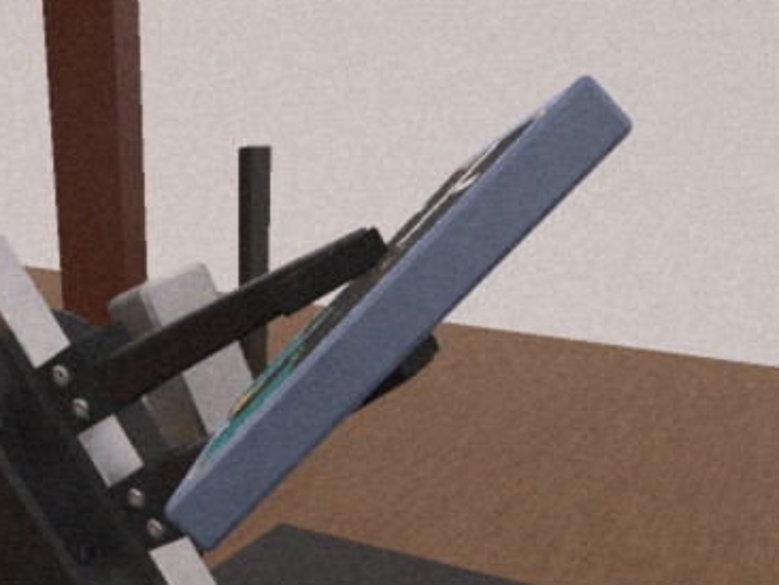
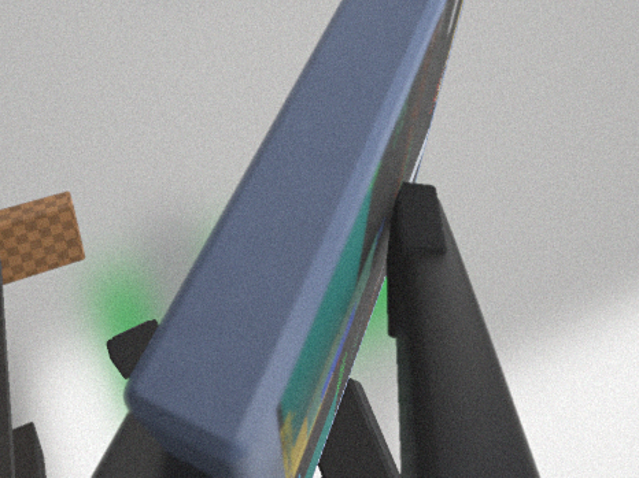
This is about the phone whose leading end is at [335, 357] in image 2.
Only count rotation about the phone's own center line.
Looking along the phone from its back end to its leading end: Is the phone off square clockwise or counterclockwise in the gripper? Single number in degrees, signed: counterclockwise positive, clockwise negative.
-16
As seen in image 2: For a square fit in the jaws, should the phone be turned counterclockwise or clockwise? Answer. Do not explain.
counterclockwise
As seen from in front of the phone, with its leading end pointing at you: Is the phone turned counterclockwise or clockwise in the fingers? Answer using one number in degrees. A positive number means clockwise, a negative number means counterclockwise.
-16
